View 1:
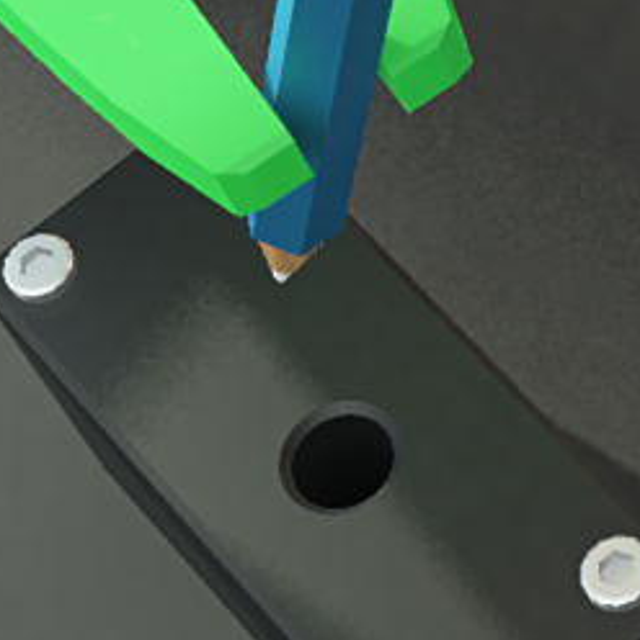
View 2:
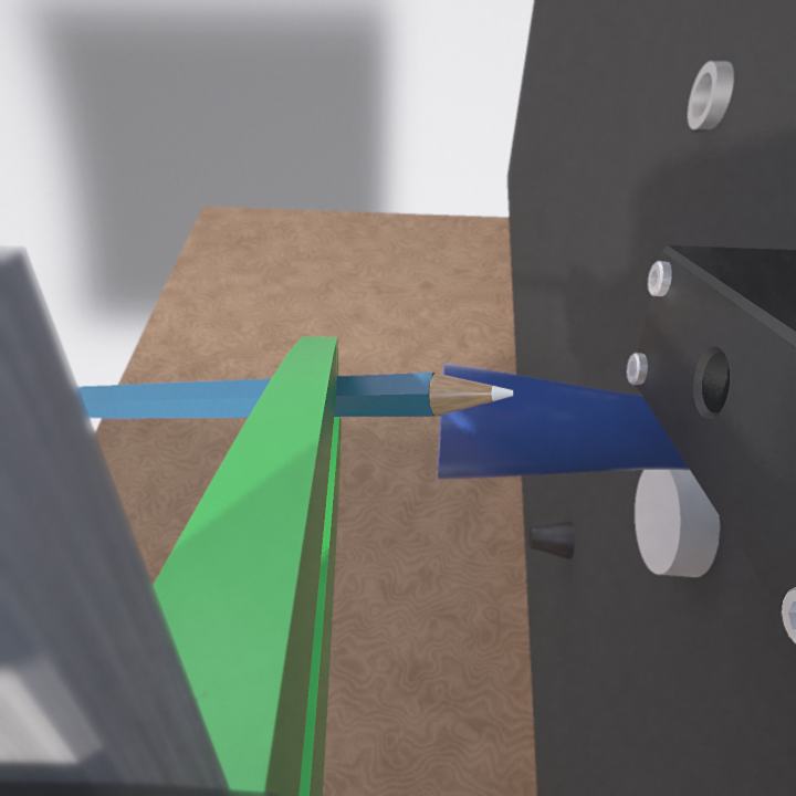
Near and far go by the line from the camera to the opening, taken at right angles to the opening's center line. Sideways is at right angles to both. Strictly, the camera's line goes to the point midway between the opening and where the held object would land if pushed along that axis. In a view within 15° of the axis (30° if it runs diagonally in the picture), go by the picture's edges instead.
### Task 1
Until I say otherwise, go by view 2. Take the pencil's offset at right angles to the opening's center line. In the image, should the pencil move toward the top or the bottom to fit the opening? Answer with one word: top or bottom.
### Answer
top
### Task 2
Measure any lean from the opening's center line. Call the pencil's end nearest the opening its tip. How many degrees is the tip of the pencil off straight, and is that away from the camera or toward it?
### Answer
19°, toward the camera
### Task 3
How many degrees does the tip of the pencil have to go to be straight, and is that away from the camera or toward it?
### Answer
19°, away from the camera
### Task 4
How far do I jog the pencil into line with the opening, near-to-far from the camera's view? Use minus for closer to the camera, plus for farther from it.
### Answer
-0.9 mm
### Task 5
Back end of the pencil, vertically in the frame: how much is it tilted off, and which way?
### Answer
5°, down
